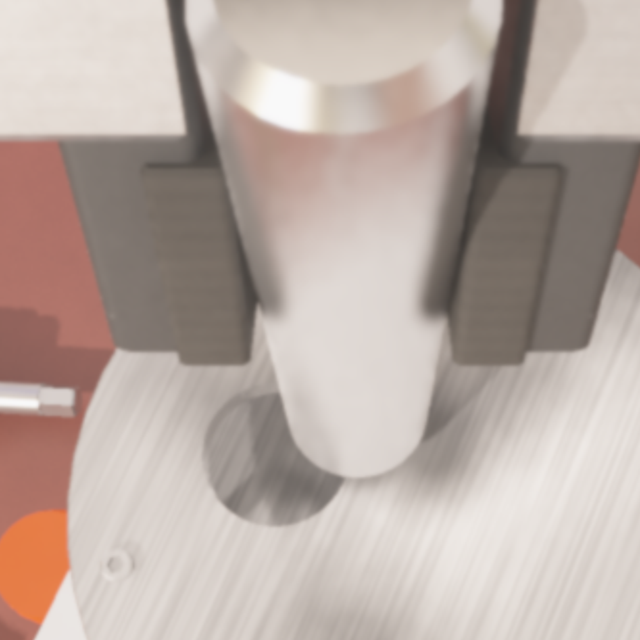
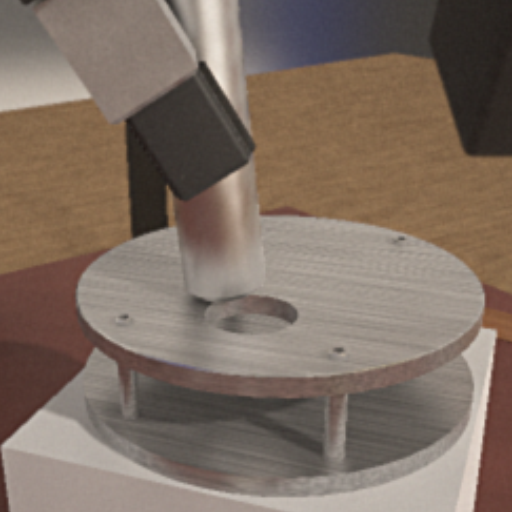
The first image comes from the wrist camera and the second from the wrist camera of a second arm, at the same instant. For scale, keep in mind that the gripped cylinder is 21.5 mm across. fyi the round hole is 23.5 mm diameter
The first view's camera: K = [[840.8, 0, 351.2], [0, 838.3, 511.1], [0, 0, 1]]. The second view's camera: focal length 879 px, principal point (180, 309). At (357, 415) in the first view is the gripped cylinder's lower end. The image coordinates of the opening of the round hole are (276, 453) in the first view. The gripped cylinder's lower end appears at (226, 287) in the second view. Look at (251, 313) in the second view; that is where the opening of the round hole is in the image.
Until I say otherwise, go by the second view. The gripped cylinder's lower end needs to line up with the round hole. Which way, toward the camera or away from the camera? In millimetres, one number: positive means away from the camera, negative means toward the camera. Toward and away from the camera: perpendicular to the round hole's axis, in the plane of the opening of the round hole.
-12
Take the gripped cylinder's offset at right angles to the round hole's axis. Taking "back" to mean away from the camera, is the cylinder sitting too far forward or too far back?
too far back
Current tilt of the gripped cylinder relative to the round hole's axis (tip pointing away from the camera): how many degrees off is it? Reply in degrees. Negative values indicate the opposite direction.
1
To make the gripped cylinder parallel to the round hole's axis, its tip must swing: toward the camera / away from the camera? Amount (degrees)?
toward, 1 deg
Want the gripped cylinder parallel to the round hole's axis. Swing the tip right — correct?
no
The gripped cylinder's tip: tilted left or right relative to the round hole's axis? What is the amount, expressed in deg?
right, 6 deg
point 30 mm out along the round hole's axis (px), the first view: (254, 398)
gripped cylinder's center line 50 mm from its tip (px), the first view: (351, 231)
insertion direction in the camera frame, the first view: [0.00, 0.16, 0.99]
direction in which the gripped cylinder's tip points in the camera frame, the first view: [0.02, 0.26, 0.97]
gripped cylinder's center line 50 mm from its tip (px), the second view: (202, 99)
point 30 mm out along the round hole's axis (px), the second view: (251, 199)
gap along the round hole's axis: 2 mm
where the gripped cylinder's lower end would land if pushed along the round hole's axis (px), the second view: (226, 294)
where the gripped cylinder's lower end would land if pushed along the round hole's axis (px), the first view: (357, 419)
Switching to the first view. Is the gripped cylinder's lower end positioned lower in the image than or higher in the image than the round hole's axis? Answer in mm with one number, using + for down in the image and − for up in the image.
-6
